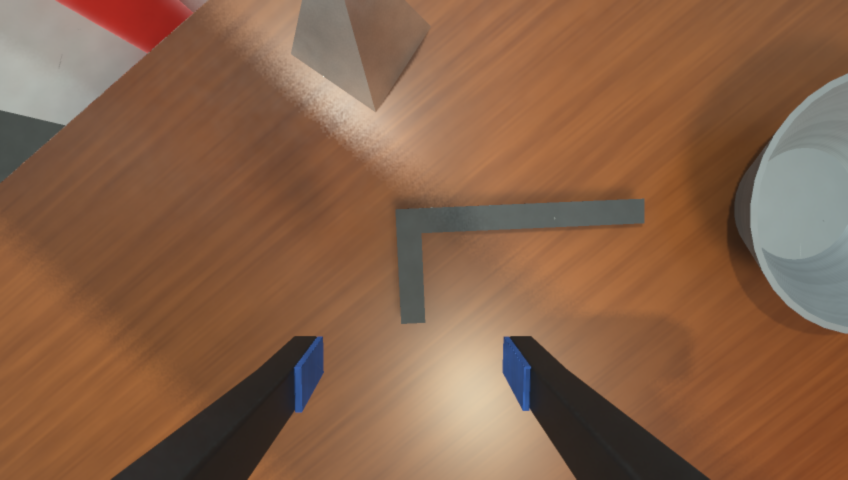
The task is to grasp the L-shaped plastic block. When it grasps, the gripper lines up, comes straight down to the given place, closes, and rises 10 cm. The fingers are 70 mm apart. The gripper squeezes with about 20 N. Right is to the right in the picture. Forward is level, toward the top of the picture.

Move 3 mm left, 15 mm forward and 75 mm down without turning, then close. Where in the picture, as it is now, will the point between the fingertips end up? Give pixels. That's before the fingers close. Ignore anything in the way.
(409, 278)

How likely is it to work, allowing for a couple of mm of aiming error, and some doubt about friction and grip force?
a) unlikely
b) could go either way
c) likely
b
